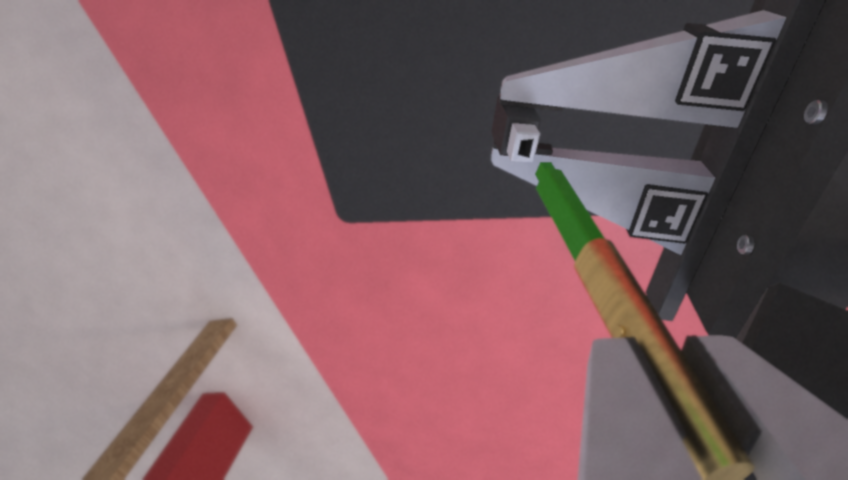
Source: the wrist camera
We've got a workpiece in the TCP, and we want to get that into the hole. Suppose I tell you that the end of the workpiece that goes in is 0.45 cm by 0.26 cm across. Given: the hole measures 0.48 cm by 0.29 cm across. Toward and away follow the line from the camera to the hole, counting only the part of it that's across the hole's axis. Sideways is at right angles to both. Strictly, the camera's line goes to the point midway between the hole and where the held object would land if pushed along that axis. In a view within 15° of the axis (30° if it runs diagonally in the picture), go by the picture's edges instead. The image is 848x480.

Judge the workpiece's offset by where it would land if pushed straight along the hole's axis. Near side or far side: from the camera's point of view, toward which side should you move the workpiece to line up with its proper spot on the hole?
Near side

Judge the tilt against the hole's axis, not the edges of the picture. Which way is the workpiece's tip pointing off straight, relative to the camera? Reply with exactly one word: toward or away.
toward

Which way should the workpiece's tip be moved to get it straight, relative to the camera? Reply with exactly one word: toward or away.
away

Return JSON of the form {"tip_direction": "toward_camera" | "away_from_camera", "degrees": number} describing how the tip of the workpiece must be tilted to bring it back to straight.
{"tip_direction": "away_from_camera", "degrees": 6}

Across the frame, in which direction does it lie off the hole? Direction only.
right

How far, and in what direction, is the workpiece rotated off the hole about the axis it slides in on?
9 degrees clockwise

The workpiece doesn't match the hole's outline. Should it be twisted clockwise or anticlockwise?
anticlockwise
